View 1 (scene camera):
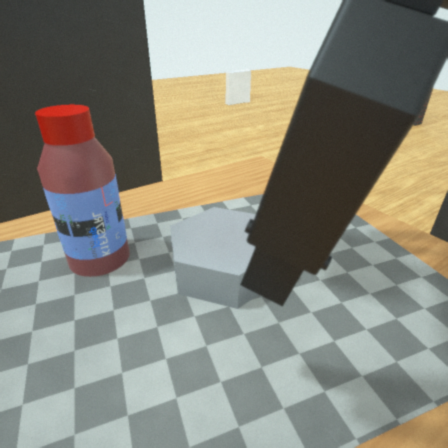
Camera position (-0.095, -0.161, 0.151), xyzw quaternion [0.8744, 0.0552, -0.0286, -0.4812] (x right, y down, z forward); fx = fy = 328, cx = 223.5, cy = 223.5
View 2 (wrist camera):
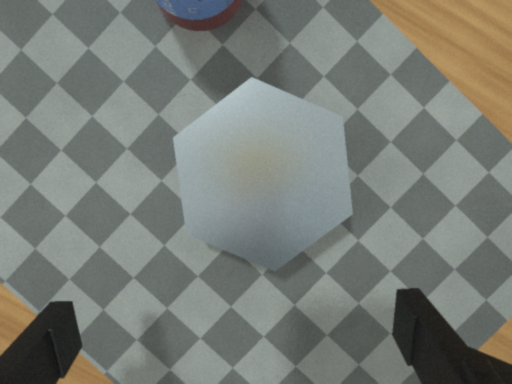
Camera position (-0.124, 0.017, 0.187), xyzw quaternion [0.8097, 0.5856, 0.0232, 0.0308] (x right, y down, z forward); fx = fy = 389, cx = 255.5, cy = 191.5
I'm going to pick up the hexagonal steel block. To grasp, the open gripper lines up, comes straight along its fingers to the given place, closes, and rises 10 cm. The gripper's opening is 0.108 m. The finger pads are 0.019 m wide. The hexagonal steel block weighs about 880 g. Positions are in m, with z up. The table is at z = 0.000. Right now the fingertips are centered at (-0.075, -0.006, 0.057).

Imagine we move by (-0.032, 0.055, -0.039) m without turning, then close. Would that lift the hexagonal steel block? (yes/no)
no

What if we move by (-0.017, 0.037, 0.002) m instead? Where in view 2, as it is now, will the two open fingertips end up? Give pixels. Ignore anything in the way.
(162, 245) and (487, 233)

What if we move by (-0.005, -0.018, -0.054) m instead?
(90, 279) and (315, 271)
